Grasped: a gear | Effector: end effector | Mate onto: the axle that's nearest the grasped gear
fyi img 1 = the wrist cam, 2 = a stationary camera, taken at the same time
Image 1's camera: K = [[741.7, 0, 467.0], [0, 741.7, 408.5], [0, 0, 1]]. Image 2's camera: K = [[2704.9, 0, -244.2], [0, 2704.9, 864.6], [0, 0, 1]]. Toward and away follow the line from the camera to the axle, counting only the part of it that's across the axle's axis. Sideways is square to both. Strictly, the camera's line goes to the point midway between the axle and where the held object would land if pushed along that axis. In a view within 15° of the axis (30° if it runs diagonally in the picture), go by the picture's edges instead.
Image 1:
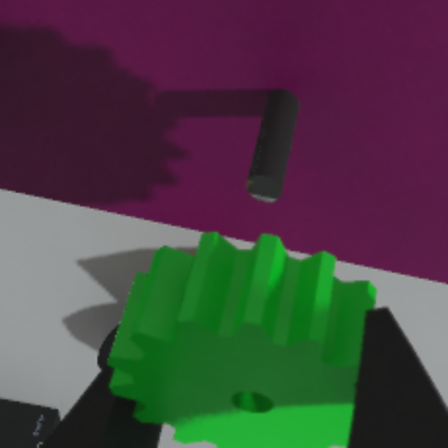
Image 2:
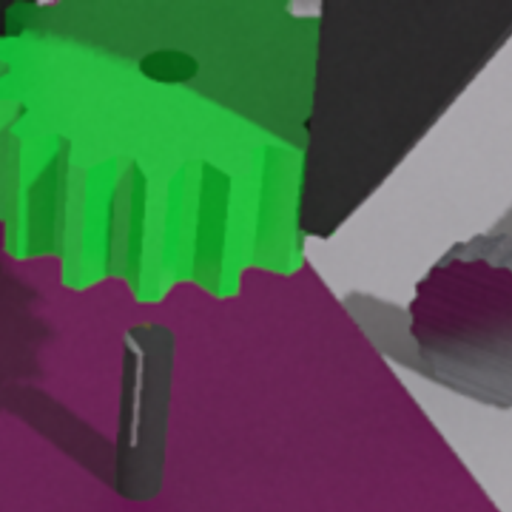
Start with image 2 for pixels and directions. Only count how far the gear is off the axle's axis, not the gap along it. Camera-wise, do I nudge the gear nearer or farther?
farther
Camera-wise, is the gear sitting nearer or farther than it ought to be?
nearer
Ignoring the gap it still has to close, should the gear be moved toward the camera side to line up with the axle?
No
